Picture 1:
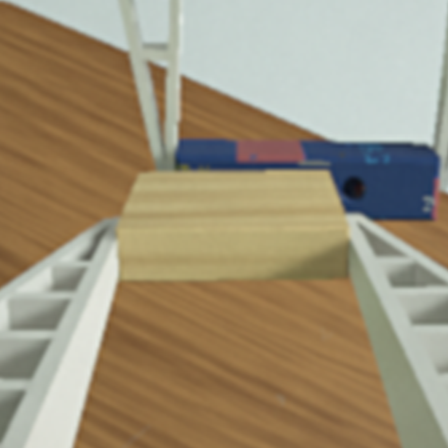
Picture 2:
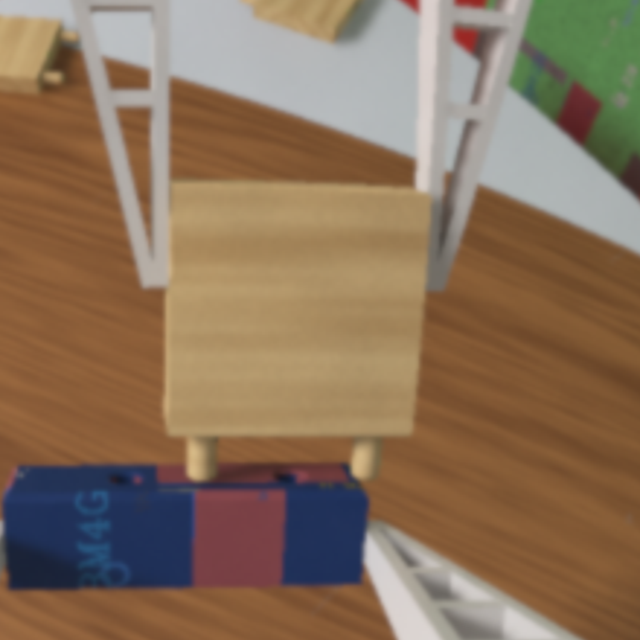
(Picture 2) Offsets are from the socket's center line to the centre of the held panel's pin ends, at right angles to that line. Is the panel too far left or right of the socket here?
right

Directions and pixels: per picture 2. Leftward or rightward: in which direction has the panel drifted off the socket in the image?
Rightward
